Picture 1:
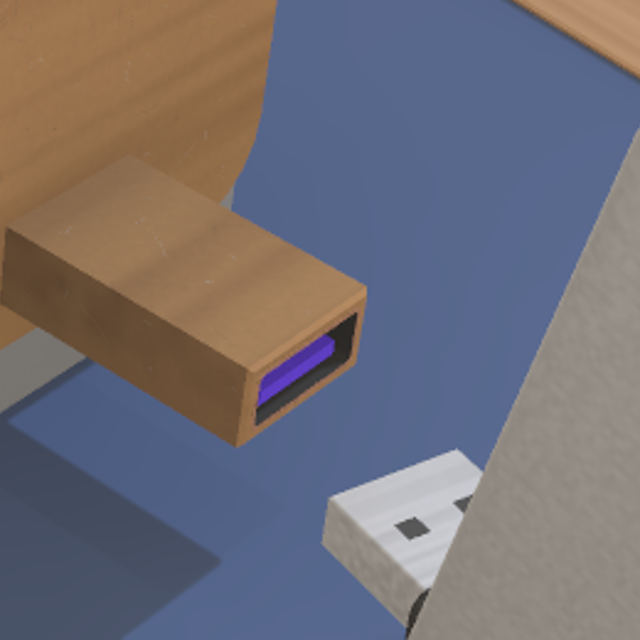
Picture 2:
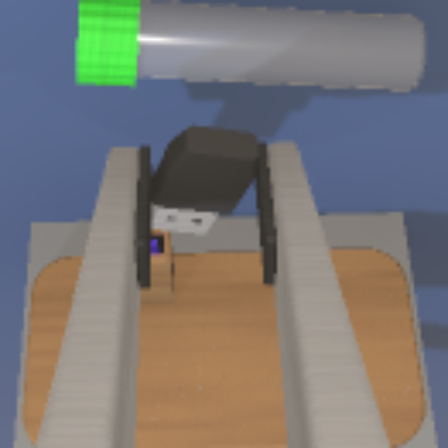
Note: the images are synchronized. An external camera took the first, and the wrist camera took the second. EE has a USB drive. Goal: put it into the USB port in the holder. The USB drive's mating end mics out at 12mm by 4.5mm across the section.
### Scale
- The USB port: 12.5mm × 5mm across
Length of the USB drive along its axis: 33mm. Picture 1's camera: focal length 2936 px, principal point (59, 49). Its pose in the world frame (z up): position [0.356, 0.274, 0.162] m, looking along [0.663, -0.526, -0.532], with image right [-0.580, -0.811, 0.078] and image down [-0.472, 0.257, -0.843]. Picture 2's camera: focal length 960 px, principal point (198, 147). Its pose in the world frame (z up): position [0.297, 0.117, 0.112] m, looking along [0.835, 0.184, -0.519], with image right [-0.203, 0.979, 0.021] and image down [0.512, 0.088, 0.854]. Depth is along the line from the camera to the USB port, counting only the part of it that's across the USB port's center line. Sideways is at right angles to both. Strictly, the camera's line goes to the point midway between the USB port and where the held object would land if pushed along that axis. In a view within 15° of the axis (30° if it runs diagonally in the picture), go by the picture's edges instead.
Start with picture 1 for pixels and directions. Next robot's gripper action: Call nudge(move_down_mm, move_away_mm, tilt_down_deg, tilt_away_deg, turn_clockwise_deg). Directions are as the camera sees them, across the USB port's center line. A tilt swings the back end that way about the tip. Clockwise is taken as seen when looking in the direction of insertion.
nudge(-5.0, 8.7, -10, 13, 0)
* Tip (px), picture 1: (388, 494)
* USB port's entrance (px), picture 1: (306, 368)
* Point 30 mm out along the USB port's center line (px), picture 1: (632, 559)
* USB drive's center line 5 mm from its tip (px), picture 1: (431, 535)
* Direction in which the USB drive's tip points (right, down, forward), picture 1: [-0.53, -0.48, 0.70]
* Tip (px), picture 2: (177, 222)
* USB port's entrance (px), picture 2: (135, 244)
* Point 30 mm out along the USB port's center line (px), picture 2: (123, 176)
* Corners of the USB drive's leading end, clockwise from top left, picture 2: (148, 209), (205, 215), (205, 234), (148, 229)
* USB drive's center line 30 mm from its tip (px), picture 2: (218, 149)
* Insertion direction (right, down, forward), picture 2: [0.02, 0.52, 0.85]
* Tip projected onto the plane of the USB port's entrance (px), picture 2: (179, 252)
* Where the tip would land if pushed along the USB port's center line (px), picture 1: (231, 400)
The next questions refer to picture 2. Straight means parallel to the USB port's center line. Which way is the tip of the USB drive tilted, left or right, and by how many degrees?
Left, 16 degrees
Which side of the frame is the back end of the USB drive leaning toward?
Right
